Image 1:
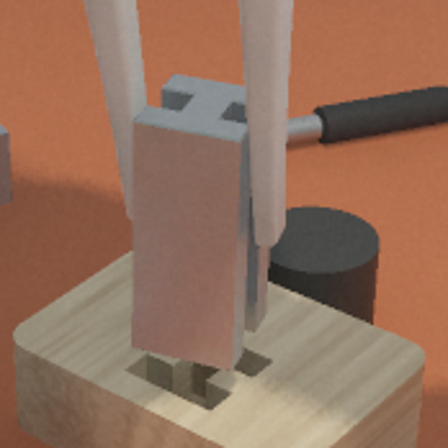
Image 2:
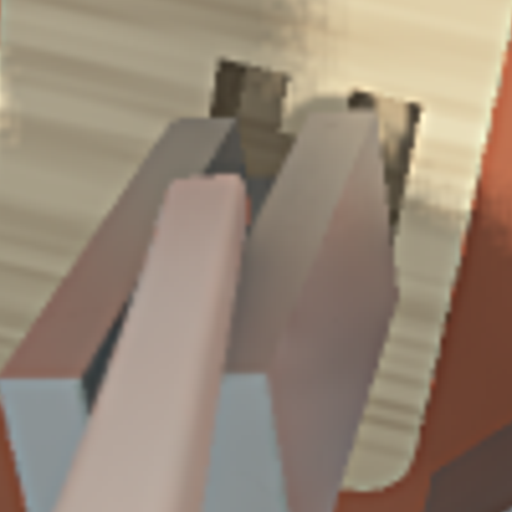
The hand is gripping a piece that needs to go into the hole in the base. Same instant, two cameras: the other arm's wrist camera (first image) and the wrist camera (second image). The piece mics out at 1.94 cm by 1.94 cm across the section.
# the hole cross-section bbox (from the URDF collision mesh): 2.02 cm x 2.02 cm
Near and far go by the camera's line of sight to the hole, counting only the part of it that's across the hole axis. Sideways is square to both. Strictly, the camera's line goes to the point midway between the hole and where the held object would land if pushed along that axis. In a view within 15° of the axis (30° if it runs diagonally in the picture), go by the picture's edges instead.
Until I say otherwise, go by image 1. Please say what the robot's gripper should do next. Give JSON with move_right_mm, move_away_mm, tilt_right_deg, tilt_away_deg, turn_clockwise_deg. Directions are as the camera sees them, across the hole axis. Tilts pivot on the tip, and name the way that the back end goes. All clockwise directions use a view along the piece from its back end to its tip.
{"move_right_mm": 0.0, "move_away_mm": 0.0, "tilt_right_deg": 0, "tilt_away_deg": 0, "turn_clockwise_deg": 17}

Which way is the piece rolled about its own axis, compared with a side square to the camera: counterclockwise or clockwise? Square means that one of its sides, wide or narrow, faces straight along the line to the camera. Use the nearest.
Clockwise

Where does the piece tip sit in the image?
(199, 332)

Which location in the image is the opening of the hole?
(199, 365)

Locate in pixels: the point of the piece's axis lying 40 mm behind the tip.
(204, 145)

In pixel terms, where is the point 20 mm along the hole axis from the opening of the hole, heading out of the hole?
(201, 277)

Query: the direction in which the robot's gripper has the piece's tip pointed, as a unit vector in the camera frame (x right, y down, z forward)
[0.02, 0.86, 0.52]

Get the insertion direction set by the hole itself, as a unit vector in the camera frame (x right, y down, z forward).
[0.02, 0.86, 0.51]

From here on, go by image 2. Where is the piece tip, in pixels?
(288, 207)

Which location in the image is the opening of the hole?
(303, 174)

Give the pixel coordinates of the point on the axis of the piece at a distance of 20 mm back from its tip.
(240, 309)

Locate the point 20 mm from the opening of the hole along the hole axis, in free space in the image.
(259, 268)

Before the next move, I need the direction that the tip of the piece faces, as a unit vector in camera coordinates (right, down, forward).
[0.13, -0.42, 0.90]

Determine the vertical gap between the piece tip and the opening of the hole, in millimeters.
7.6 mm

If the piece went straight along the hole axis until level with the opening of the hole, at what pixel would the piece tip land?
(303, 174)

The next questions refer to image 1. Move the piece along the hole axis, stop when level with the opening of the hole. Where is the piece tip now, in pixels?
(199, 365)
